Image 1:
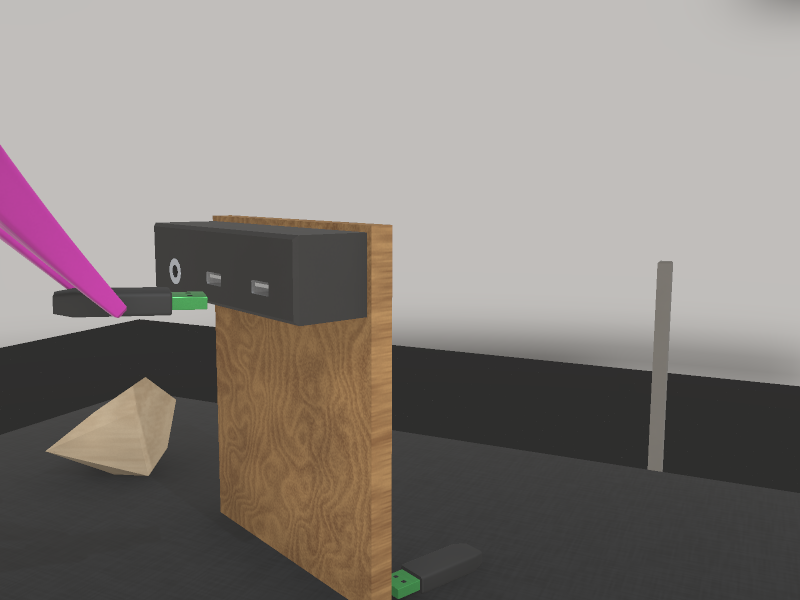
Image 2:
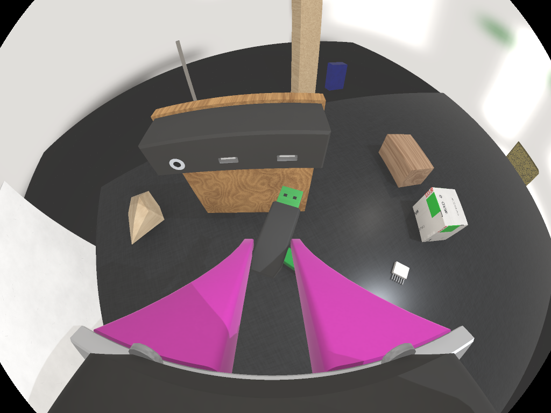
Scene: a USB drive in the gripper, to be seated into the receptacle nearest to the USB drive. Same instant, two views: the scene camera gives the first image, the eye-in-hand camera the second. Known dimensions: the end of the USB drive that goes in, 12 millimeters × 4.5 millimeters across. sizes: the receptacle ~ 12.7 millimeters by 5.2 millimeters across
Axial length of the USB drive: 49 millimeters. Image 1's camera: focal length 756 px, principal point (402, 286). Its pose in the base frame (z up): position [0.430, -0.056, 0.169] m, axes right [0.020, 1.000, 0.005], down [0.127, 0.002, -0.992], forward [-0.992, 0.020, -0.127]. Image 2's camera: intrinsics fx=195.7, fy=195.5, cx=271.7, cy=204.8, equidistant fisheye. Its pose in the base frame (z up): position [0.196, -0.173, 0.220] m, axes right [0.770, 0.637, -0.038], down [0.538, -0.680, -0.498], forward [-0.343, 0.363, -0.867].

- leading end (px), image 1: (205, 300)
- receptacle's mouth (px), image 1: (259, 288)
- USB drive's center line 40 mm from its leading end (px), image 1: (83, 302)
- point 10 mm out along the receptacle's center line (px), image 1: (235, 290)
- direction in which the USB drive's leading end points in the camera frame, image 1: [0.93, -0.01, 0.37]
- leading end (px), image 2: (292, 190)
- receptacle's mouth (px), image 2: (287, 158)
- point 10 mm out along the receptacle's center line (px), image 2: (288, 170)
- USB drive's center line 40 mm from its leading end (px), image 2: (268, 256)
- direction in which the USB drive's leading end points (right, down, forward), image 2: [0.33, -0.81, 0.49]
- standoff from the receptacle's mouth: 23.1 mm
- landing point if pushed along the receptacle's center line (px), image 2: (290, 160)
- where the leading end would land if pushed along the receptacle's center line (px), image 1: (262, 294)

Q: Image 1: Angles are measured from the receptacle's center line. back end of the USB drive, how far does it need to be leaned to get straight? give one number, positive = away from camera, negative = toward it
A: -18.8°

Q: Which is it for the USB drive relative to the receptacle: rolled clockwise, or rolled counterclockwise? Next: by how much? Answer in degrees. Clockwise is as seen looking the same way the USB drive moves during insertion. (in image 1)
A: clockwise, 2.2 deg

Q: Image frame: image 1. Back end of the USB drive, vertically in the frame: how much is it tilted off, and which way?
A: 4.8°, up

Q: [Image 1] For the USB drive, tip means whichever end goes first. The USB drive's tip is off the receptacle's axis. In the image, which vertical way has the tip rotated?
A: Down

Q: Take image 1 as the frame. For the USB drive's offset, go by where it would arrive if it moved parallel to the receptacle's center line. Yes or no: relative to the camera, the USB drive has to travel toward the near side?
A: No

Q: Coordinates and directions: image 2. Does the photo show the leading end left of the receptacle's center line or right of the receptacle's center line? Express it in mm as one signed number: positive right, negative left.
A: 1.9

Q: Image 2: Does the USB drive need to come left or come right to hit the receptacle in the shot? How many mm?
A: Left, 1.9 mm
